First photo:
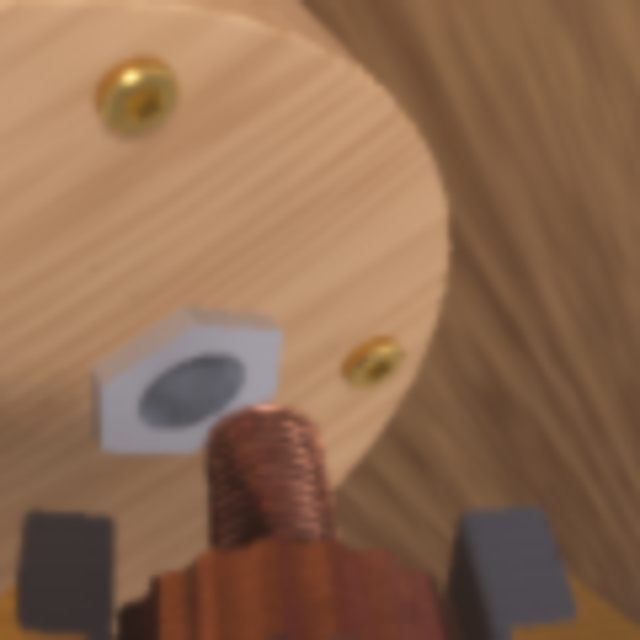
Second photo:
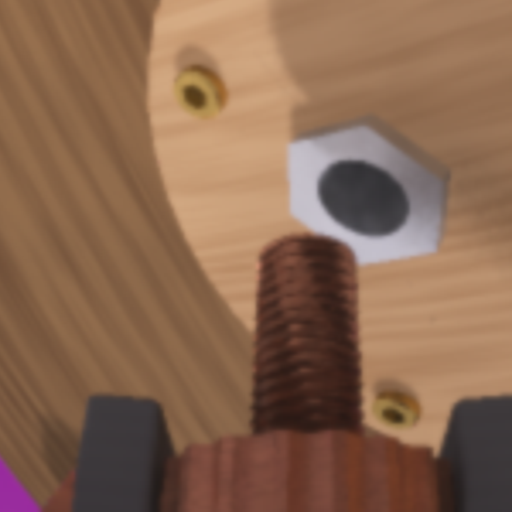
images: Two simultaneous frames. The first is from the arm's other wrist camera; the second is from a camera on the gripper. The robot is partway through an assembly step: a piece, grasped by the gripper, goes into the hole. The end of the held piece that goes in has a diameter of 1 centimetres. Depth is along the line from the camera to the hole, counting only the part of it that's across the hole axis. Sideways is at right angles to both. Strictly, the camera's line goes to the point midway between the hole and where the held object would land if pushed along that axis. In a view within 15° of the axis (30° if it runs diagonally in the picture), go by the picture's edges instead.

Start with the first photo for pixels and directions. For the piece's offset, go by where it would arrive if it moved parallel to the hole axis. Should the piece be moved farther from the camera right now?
Yes

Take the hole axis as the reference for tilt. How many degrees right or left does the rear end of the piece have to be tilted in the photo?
18° right.

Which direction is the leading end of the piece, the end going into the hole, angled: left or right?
right

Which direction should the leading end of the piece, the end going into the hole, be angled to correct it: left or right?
left

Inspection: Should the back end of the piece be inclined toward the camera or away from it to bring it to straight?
The back end should be inclined 22° away from the camera.

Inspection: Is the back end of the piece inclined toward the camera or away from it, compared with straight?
The back end is inclined 22° toward the camera.

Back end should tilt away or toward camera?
away

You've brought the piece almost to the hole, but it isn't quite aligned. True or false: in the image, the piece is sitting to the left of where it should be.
False
